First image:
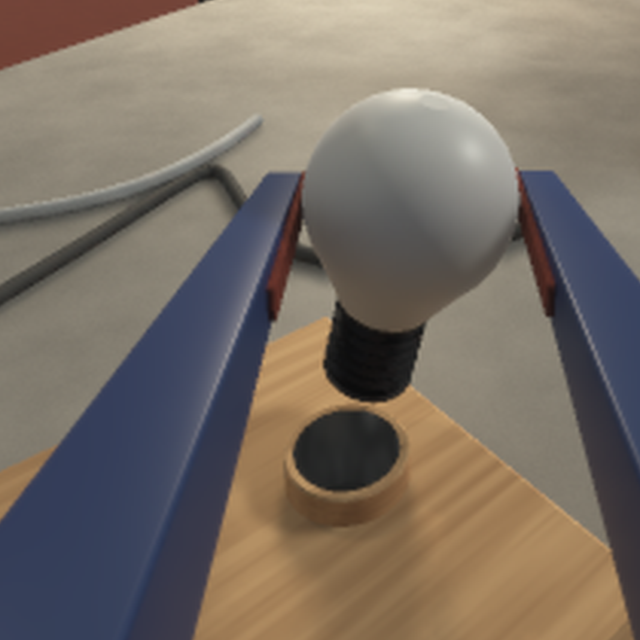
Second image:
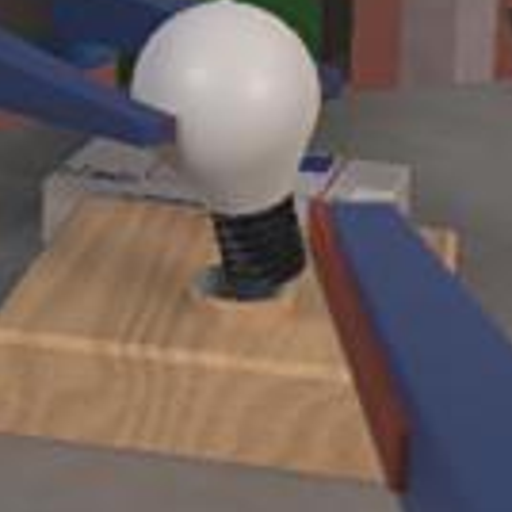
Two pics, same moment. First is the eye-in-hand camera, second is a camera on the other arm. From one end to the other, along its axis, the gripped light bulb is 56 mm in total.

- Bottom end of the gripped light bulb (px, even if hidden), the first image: (366, 369)
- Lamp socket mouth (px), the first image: (346, 447)
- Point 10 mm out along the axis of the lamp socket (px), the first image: (345, 399)
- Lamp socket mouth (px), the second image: (241, 281)
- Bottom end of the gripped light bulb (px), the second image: (267, 270)
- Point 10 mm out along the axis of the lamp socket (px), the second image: (242, 236)
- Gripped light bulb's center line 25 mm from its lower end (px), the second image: (239, 157)
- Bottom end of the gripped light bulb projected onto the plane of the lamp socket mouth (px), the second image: (266, 304)
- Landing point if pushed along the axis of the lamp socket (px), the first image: (367, 401)
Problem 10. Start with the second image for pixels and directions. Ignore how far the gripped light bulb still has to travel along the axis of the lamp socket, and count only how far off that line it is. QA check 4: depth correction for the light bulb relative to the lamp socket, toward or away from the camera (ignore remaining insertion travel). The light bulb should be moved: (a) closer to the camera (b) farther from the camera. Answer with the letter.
b
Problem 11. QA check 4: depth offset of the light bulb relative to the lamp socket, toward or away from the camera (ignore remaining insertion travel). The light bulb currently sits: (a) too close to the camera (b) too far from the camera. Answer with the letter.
a
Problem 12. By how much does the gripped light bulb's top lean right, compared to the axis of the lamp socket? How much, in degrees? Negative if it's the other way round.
-13
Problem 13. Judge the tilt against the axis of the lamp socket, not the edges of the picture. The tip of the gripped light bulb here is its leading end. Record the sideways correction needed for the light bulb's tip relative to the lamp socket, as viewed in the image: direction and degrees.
Left, 13°
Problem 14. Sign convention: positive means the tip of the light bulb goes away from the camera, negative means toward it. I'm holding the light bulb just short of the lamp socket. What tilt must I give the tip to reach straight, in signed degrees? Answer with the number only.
-4
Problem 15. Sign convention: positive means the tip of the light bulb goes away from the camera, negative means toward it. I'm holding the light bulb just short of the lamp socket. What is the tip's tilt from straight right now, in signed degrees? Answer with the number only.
4
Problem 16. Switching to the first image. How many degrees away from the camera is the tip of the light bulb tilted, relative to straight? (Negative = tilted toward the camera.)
7°
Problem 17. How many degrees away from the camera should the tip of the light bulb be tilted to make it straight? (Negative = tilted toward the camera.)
-7°
